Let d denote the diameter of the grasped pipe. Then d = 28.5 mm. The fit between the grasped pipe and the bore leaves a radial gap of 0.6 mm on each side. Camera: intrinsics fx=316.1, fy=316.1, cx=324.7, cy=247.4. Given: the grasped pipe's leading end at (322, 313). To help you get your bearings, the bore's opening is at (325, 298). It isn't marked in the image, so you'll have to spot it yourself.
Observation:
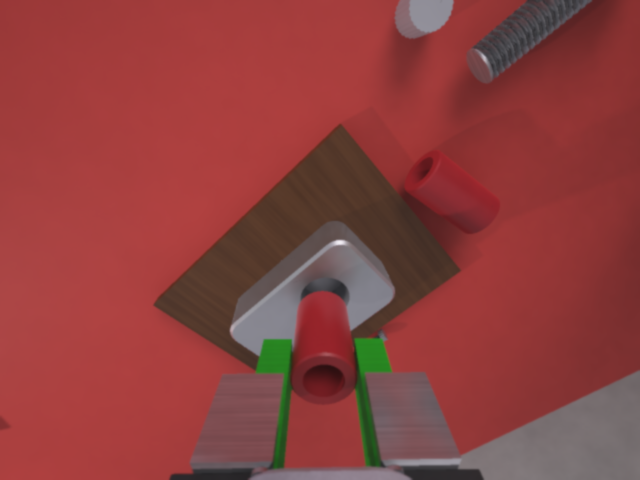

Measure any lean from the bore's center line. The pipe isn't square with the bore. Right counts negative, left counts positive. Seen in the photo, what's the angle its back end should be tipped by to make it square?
-3°
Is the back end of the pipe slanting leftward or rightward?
It slants leftward.
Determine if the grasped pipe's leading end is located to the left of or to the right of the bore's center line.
Left
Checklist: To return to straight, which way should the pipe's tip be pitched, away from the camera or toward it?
The tip should be pitched 6° toward the camera.
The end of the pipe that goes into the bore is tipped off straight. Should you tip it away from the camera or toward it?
toward
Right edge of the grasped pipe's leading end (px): (347, 310)
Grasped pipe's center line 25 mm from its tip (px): (322, 342)
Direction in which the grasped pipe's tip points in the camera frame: [-0.02, -0.38, 0.93]
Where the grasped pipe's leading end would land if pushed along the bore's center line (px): (320, 300)
